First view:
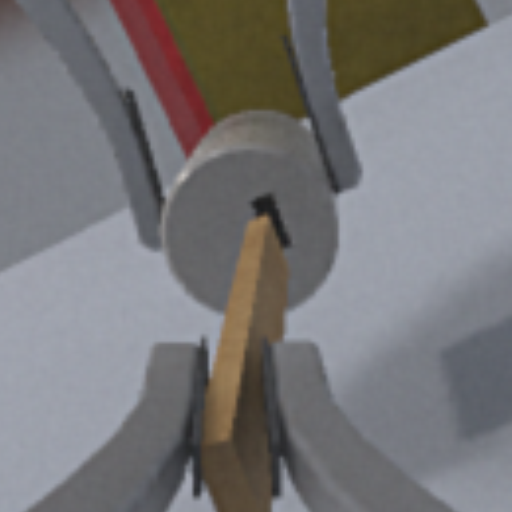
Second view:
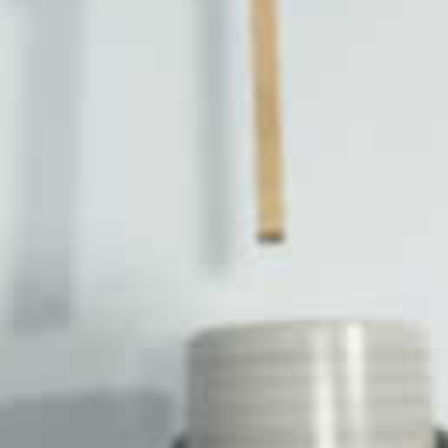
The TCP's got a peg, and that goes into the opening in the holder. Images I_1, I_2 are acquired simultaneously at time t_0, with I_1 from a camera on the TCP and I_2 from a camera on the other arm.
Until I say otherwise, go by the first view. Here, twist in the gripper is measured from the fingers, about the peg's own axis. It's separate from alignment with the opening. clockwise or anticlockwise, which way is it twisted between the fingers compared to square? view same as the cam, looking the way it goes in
anticlockwise
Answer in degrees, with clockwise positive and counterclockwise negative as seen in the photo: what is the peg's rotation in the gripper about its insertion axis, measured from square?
-21°
